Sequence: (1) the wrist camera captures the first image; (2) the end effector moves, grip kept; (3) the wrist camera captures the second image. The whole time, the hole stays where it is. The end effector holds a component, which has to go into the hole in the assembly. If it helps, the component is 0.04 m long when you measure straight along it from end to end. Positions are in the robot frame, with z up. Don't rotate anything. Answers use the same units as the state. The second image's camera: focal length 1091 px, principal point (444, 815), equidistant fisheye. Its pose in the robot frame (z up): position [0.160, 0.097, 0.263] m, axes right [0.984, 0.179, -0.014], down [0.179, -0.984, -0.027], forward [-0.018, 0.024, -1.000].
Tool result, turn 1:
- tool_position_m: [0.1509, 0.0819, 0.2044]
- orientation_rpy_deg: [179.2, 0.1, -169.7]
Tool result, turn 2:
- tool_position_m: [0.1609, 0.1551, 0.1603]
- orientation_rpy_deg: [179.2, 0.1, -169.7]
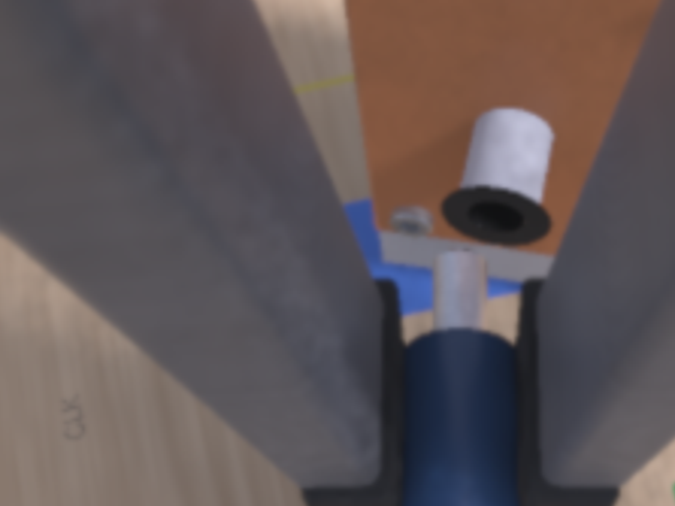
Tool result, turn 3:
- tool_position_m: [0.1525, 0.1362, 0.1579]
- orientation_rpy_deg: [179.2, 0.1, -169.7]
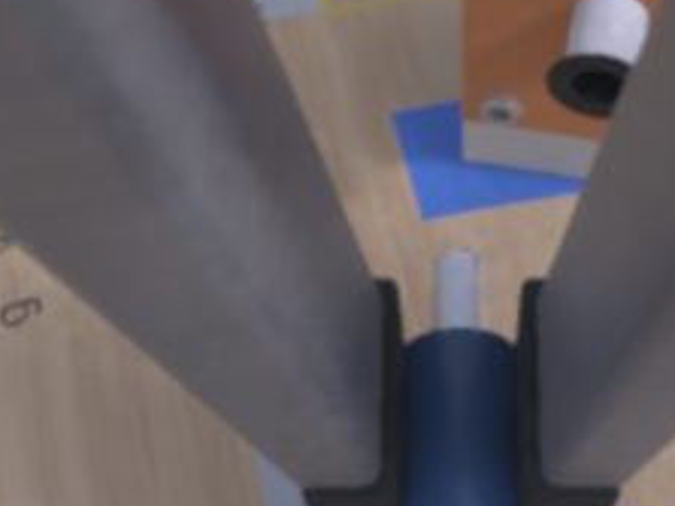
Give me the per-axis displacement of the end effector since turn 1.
[0.0016, 0.0543, -0.0465]
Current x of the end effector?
0.1525 m
